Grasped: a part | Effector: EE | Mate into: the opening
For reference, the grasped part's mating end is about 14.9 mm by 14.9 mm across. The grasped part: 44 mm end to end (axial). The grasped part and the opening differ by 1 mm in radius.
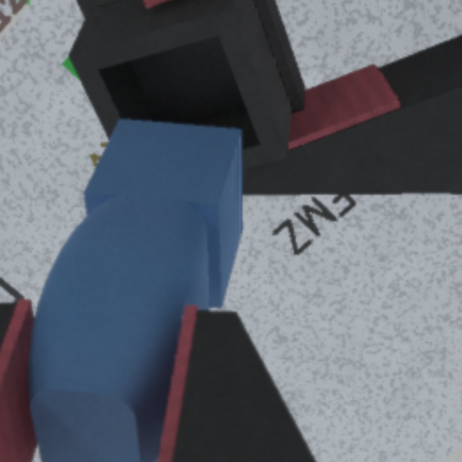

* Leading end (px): [184, 173]
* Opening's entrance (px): [181, 108]
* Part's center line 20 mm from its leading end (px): [147, 274]
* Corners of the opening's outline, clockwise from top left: [97, 69], [218, 35], [260, 145], [147, 174]
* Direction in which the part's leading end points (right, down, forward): [0.11, -0.63, 0.77]
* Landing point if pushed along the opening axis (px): [196, 116]
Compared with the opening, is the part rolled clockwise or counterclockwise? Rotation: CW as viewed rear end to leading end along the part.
Clockwise
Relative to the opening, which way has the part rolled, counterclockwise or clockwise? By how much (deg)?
Clockwise, 19 deg
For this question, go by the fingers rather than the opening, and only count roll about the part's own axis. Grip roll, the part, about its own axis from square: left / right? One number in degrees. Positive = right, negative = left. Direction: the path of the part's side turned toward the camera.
0
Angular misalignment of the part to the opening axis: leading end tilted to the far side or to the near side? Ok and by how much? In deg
Near side, 3 deg
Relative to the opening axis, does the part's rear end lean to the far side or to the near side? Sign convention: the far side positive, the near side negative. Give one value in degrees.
3
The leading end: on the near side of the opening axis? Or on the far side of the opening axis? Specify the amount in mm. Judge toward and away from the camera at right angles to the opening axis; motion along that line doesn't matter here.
Far side, 0.6 mm
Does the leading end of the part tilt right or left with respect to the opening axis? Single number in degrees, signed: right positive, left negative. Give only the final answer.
4
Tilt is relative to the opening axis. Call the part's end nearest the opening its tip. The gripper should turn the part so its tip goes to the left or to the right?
So the tip goes to the left.
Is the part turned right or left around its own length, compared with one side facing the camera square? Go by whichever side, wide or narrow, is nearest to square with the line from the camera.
Left
